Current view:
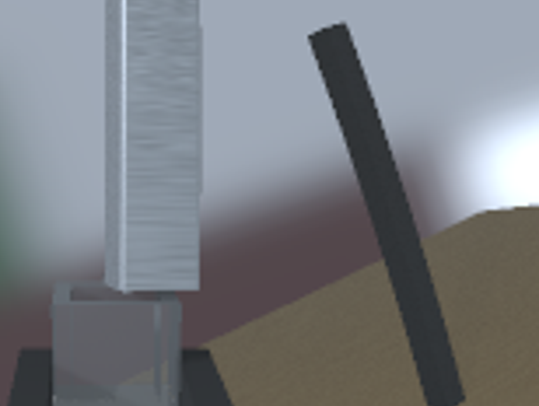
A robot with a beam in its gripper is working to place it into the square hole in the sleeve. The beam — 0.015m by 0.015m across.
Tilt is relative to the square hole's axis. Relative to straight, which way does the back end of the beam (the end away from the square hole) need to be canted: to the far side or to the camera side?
Camera side
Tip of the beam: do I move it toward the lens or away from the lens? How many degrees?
Away from the lens, 5°
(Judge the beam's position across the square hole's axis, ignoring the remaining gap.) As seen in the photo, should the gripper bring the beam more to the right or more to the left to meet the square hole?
It should bring it more to the left.
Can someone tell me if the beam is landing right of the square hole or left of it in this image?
It's landing right of it.
